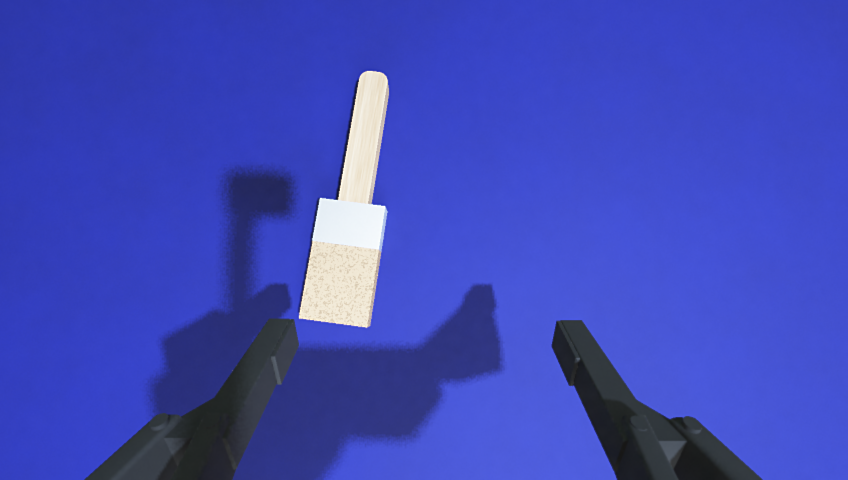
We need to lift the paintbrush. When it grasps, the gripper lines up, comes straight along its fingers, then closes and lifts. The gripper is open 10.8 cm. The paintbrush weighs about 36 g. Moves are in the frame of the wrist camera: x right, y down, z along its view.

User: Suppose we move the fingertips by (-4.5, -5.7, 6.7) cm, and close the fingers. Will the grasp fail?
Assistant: No.

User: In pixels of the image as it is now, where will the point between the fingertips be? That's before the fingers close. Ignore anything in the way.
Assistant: (350, 209)

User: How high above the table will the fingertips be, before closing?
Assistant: 0.9 cm

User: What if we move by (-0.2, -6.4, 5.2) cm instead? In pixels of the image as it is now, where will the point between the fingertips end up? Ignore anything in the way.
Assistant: (420, 196)

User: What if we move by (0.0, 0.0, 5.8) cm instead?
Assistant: (424, 307)
